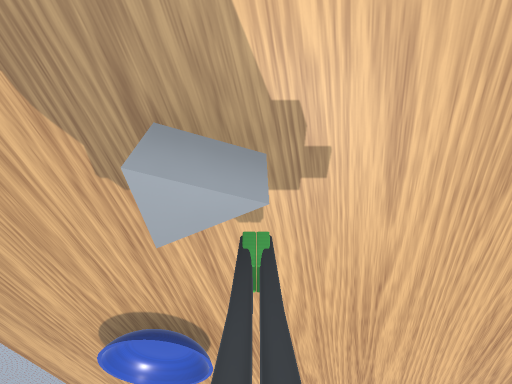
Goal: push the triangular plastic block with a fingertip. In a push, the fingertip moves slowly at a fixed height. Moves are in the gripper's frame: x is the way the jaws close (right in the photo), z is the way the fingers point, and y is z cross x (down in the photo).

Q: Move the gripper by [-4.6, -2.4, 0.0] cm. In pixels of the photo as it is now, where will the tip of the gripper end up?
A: [150, 207]

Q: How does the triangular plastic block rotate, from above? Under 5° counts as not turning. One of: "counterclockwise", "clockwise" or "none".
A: clockwise

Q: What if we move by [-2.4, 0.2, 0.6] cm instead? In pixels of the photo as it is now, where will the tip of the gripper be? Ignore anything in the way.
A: [209, 238]
